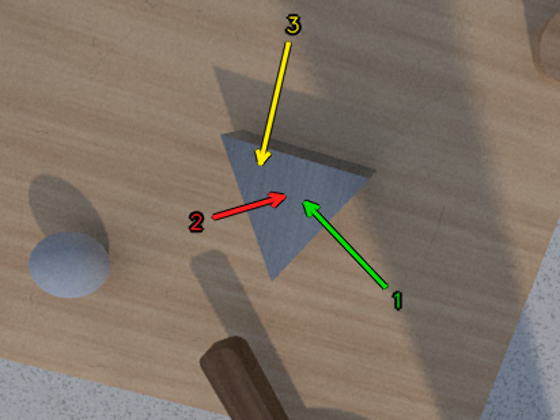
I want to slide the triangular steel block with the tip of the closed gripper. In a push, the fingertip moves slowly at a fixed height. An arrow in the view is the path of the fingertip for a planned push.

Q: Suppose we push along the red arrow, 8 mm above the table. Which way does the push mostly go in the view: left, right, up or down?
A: right

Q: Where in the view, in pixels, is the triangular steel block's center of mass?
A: (294, 195)

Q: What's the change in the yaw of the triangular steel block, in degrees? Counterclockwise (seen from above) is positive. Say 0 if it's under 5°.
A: 0
